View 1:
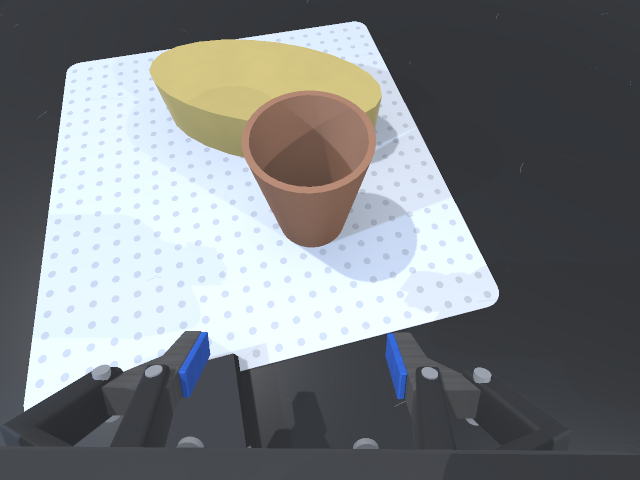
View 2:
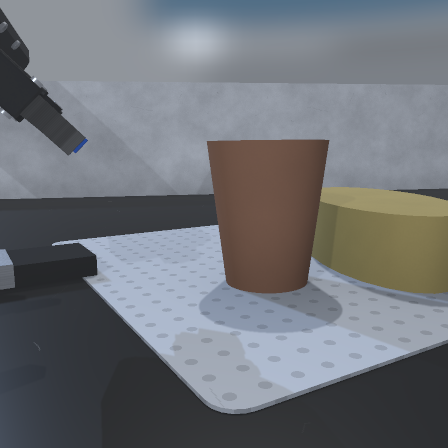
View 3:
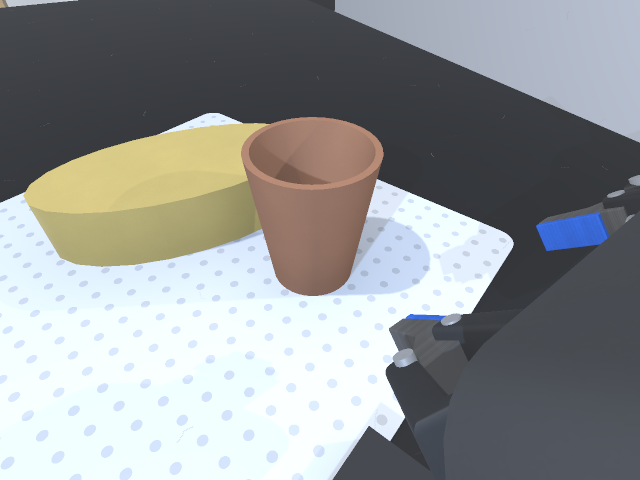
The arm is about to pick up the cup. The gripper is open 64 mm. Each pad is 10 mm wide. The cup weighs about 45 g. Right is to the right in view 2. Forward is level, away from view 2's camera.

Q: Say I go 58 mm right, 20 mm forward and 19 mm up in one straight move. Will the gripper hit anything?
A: No
